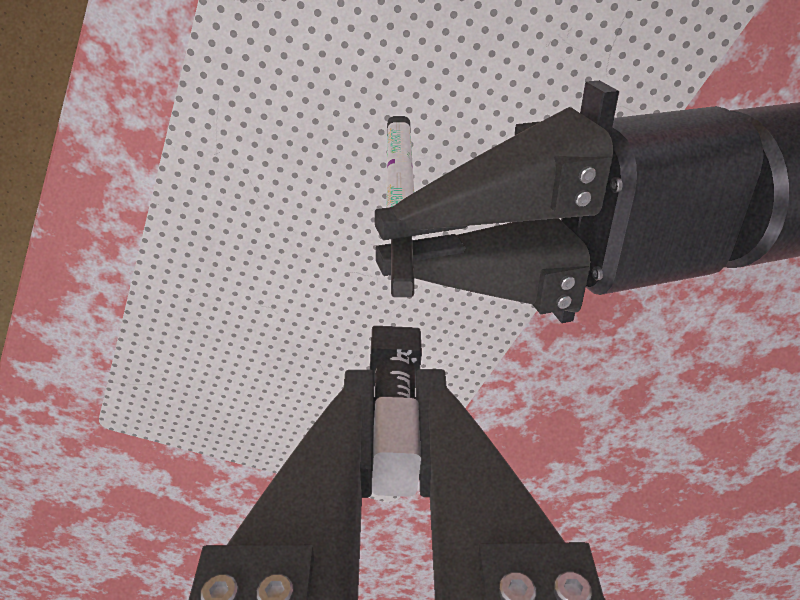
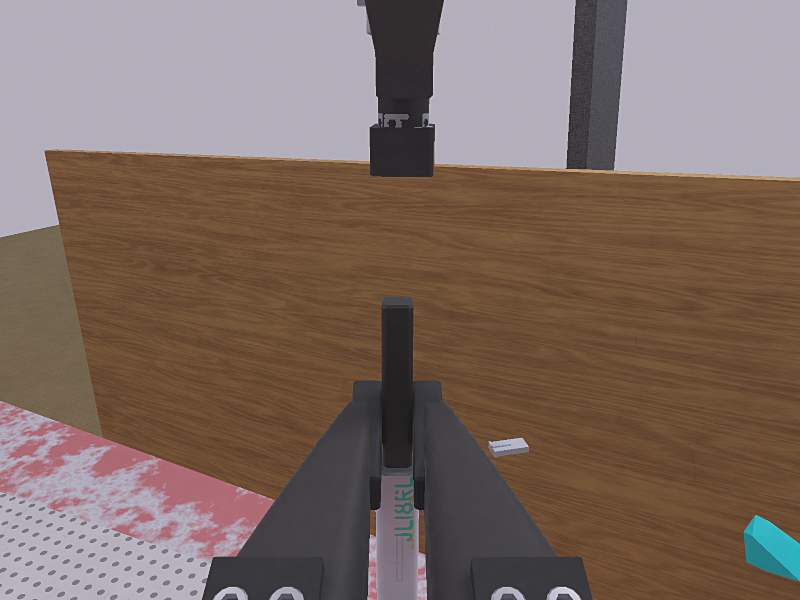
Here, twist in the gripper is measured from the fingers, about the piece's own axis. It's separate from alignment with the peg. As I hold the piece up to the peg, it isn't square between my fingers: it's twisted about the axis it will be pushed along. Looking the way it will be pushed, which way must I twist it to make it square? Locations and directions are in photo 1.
Counterclockwise
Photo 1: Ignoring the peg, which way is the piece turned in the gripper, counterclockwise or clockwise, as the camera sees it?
It's turned clockwise in the gripper.
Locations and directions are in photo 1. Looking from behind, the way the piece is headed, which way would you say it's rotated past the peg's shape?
Clockwise.
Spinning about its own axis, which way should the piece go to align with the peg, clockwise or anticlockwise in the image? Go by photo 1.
It should go anticlockwise.
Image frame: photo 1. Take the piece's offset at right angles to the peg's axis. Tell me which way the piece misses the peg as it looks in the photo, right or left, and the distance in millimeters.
Left, 2.4 millimeters
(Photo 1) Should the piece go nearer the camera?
No
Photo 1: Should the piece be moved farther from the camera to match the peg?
Yes
